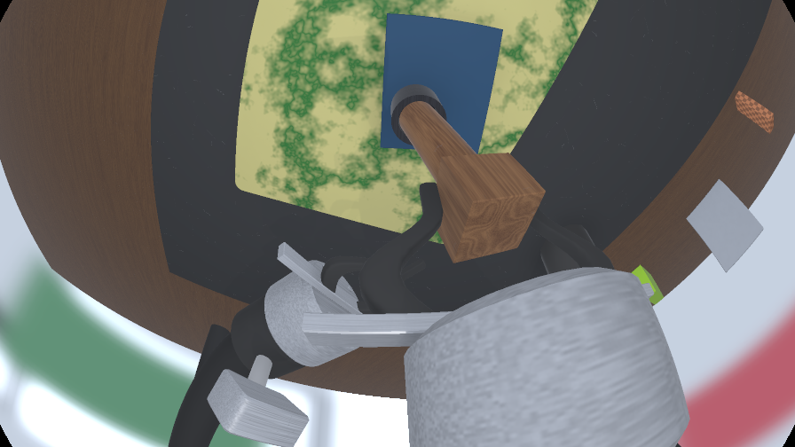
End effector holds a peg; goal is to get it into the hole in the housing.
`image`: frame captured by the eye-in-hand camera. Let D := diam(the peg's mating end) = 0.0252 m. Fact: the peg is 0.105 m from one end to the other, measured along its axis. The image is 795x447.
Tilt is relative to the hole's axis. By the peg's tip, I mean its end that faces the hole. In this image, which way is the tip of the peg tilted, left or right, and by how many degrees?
Left, 12 degrees
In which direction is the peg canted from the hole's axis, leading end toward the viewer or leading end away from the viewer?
toward
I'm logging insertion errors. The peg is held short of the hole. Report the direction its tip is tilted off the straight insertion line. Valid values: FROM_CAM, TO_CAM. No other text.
TO_CAM
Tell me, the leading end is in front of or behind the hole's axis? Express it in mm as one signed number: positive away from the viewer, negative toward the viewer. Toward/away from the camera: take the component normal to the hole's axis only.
-3.6
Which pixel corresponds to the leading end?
(417, 118)
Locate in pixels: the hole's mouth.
(419, 121)
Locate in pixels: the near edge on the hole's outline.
(414, 102)
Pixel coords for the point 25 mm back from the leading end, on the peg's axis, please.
(430, 134)
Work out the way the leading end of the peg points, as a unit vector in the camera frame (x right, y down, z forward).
[-0.27, -0.69, 0.67]
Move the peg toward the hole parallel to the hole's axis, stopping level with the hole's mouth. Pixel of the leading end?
(416, 116)
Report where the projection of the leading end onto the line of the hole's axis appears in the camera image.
(419, 122)
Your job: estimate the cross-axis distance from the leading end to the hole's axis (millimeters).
3.7 mm
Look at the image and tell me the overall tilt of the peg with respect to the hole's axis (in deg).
15°
